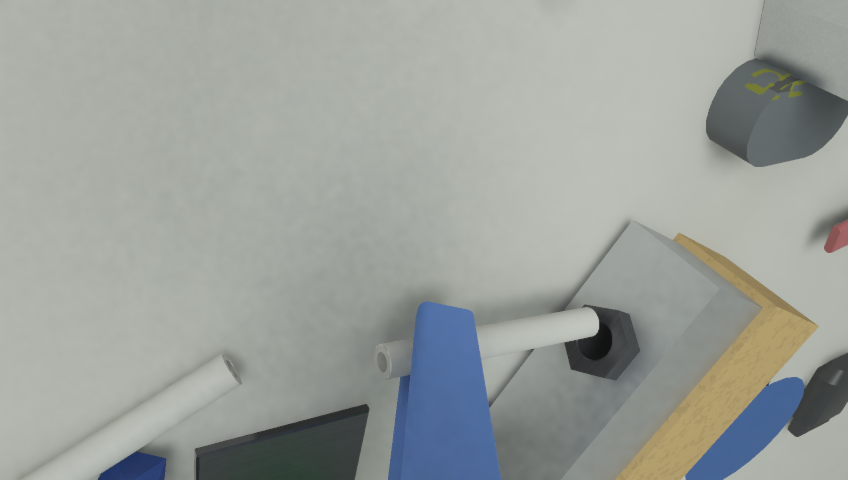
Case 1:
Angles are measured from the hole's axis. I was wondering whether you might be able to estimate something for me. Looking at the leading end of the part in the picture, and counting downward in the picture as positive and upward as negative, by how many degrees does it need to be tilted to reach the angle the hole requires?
+19.6°
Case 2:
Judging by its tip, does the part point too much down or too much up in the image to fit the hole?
up
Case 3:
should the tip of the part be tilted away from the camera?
yes
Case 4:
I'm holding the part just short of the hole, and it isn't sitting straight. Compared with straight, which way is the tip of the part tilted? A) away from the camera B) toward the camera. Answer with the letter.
B
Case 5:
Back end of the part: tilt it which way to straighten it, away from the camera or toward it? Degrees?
Toward the camera, 10.0°
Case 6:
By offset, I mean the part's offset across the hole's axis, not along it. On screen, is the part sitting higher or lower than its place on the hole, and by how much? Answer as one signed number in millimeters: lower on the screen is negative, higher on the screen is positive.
+4 mm
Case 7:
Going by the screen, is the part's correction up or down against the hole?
The correction is down on the screen.
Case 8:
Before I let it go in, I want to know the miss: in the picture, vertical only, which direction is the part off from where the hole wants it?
Up
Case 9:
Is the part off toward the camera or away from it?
away
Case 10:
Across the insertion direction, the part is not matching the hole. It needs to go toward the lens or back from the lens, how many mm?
Toward the lens, 1 mm.
